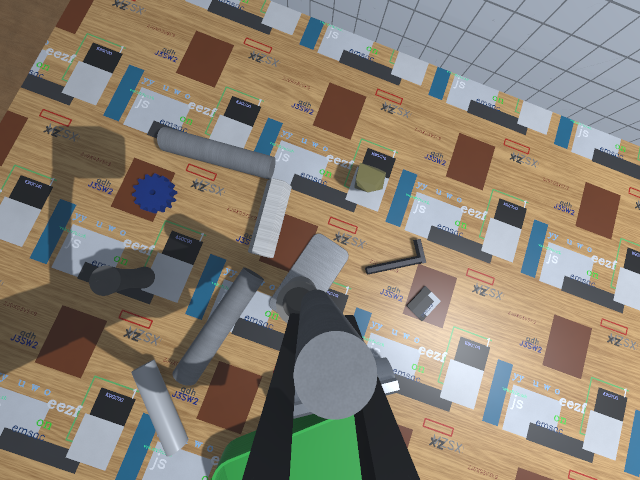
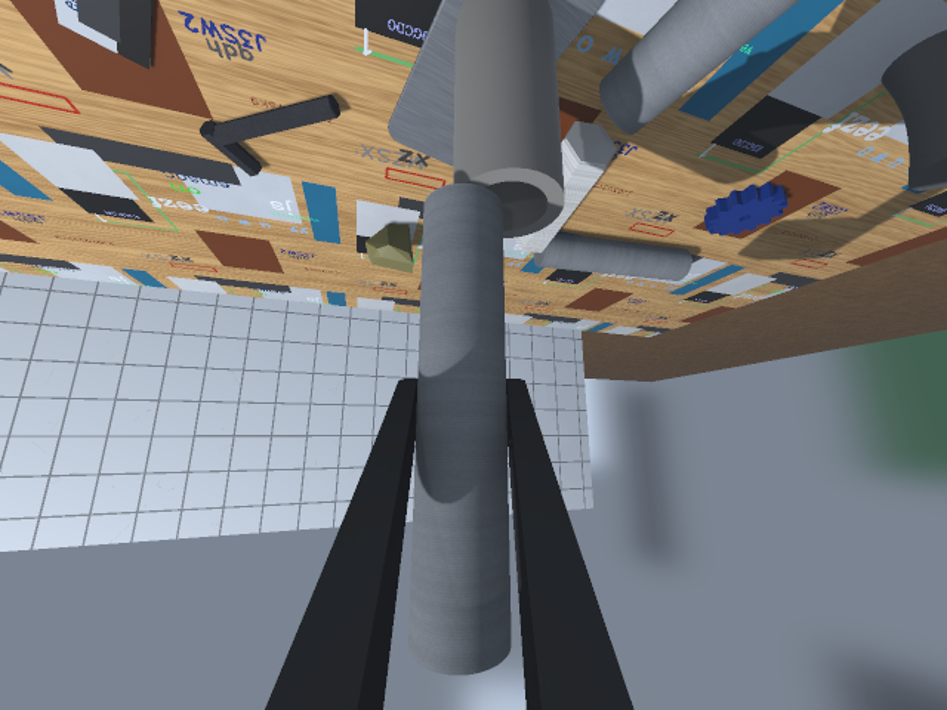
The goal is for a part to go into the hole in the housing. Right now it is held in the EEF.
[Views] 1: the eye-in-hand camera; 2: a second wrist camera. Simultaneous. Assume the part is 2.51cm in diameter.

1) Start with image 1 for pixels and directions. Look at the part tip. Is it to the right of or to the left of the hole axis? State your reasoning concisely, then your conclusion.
Tip at [316, 305], hole at [298, 303]
Gap along the axis ≈ 1.4 mm
Pushed straight in, it lands at [316, 305]
Its miss has a component of 18.0 px to the right
Scale that way ≈ 1.25 px/mm
Offset = 18.0 / 1.25 = 14.4 mm
Answer: Right

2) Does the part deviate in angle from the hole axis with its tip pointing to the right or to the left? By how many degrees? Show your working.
Tip at [316, 305]
50 mm back along its center line: [320, 320]
If it were straight, that would be at [320, 320]
The difference has a component of 0.0 px to the left
At about 1.7 px/mm, that's 0.0 / 1.7 = 0.0 mm
Its back end leans asin(0.0 / 50) = 0° that way
Answer: 0 degrees
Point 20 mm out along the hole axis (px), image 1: [297, 307]
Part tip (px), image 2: [463, 210]
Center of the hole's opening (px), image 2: [508, 208]
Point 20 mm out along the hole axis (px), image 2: [509, 265]
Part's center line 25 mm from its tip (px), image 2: [462, 283]
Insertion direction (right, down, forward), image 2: [0.00, -0.98, 0.22]
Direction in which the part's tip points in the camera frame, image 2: [0.00, -0.98, 0.22]
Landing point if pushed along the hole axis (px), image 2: [463, 206]
